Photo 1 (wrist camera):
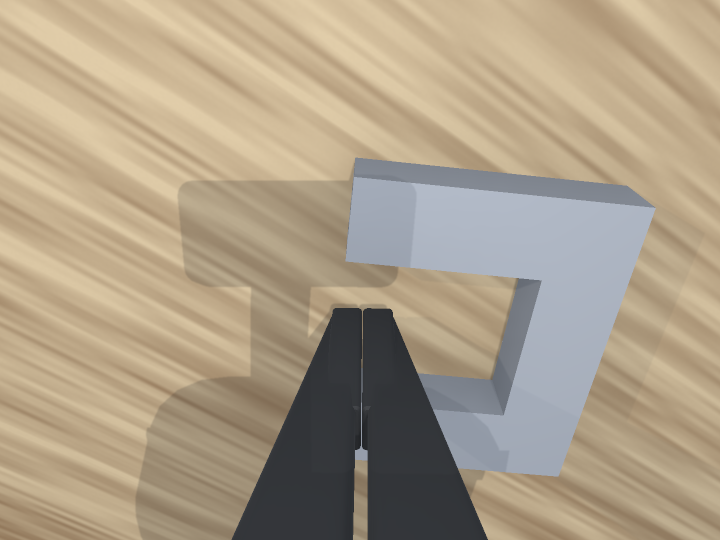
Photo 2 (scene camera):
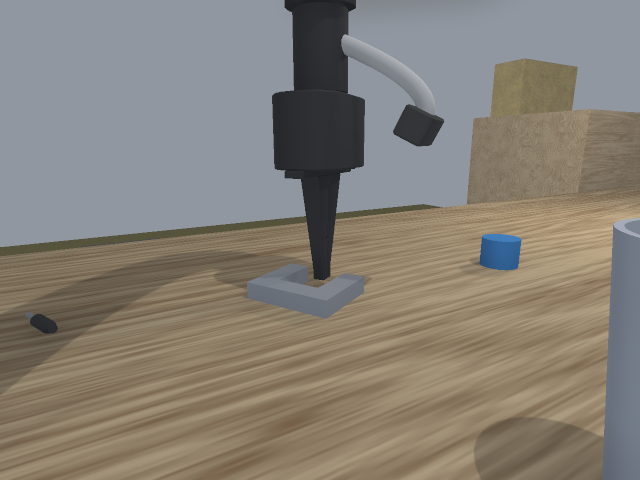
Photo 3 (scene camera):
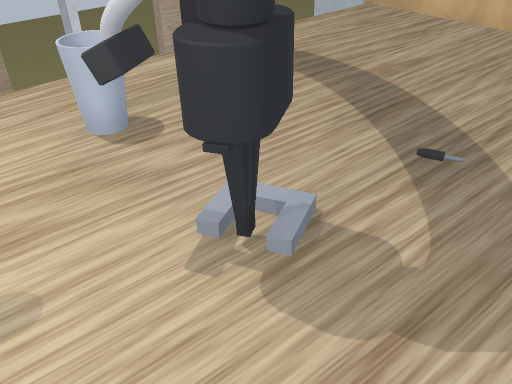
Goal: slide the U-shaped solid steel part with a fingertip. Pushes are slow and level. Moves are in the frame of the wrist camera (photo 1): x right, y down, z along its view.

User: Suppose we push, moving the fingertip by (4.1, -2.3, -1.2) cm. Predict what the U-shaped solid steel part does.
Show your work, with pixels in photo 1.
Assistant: The push goes from (362, 326) to (538, 232).
In photo 1, it goes mostly right.
The center of mass is at (486, 332).
The push's line passes above the center of mass.
Pushing right, above the center of mass, turns it clockwise.
Answer: It slides, and turns clockwise by about 20° (seen from above).

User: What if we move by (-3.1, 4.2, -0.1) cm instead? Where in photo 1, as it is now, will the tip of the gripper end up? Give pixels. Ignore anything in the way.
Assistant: (240, 491)

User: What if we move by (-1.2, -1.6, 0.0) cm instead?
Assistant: (315, 262)

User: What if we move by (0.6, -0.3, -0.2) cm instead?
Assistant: (388, 313)
